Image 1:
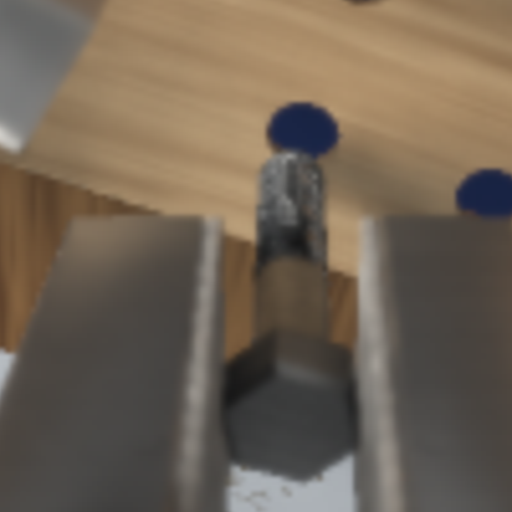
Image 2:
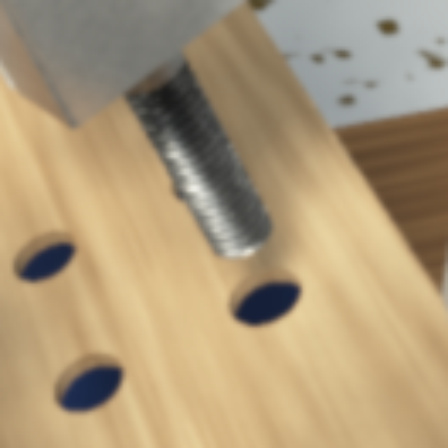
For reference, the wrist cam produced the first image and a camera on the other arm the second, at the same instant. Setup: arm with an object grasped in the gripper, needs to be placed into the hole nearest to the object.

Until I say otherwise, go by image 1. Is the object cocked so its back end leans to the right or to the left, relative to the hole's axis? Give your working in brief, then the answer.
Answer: Tip at (291, 177)
30 mm back along its center line: (291, 371)
If it were straight, that would be at (249, 372)
The difference has a component of 40.4 px to the right
At about 13.94 px/mm, that's 40.4 / 13.94 = 2.9 mm
Its back end leans asin(2.9 / 30) = 6° that way, so its tip points to the left
=> Right

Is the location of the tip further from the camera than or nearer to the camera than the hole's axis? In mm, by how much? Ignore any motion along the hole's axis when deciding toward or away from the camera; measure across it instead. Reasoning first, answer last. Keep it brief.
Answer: Image 1: tip at (291, 177), hole at (302, 135)
Image 2: tip at (242, 236), hole at (264, 296)
Let g be the gap along the axis, d the offset away from image 1's camera, and s the offset to the right in image 1
s ≈ -0.2 mm
In image 1 it looks 4.0 mm out along the axis: 0.45 g + 0.89 d = 4.0
In image 2 it looks 5.5 mm out along the axis: 0.72 g + 0.1 d + 0.69 s = 5.5
Solving: g = 7.8 mm, d = 0.6 mm
=> Further, 0.6 mm
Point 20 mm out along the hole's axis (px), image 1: (280, 240)
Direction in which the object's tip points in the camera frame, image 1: [0.00, -0.61, 0.79]
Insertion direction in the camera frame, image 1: [0.10, -0.61, 0.78]
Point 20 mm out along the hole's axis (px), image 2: (187, 140)
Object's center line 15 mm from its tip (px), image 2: (171, 107)
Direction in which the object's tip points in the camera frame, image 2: [0.44, 0.70, 0.56]
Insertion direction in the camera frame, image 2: [0.39, 0.67, 0.63]
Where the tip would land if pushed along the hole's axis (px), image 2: (271, 294)
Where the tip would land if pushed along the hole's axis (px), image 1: (299, 139)
